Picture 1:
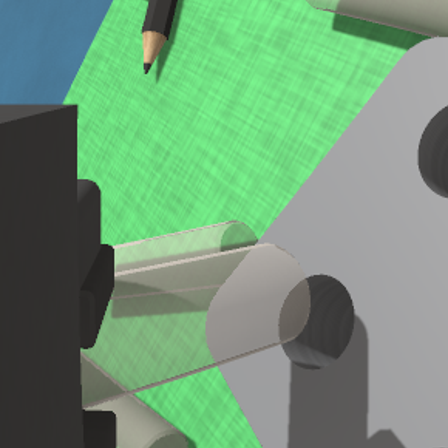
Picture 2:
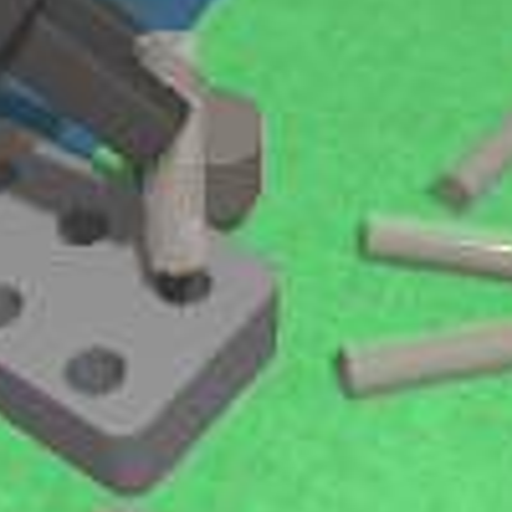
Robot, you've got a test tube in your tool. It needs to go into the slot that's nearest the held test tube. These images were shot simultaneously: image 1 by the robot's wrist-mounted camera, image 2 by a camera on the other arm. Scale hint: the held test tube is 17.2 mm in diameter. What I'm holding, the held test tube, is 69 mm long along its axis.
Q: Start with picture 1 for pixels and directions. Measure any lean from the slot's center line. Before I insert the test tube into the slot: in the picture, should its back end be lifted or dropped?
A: Lifted
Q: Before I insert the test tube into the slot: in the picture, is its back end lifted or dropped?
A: Dropped
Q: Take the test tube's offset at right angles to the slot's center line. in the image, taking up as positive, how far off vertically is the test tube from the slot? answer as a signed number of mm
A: +3.5 mm
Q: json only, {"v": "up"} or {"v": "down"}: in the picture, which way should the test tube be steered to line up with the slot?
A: {"v": "down"}
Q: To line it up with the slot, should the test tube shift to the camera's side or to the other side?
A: the other side
